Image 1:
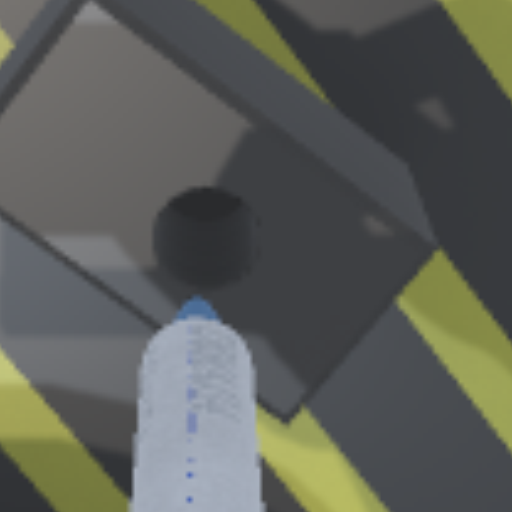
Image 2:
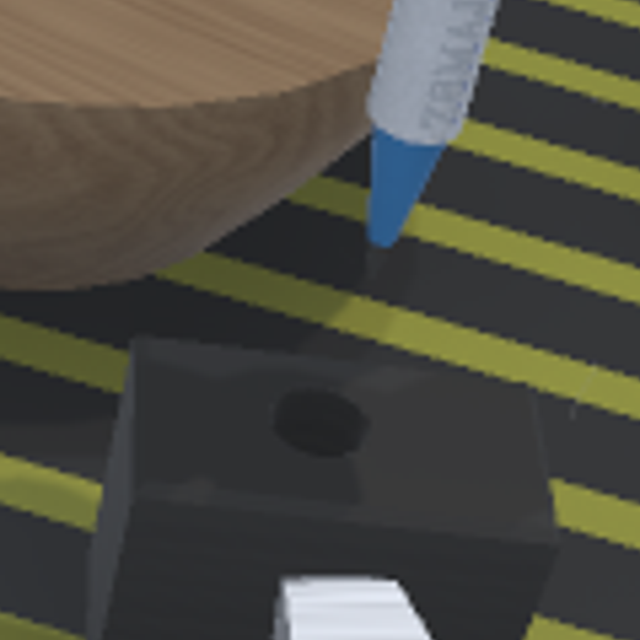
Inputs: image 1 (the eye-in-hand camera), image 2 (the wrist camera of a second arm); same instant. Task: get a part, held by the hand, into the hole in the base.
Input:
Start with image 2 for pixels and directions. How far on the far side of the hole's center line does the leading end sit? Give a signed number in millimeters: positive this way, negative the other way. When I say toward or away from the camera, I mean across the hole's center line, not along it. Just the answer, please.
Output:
0
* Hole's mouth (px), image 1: x=206, y=239
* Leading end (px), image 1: x=196, y=295
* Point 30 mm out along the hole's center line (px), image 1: x=208, y=341
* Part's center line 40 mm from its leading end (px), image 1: x=196, y=470
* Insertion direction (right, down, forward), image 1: [0.00, -0.36, 0.93]
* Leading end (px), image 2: x=370, y=276
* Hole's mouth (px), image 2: x=319, y=420
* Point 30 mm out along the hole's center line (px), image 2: x=383, y=188
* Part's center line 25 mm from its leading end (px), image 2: x=428, y=65
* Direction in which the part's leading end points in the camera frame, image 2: [-0.11, 0.74, 0.66]
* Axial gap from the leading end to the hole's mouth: 19 mm
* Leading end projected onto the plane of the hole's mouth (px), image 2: x=330, y=420
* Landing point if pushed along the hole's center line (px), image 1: x=196, y=234
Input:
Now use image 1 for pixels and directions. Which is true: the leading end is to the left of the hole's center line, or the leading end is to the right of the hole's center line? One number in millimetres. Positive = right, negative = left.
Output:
-1
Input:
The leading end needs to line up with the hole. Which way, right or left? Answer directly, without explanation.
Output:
Right
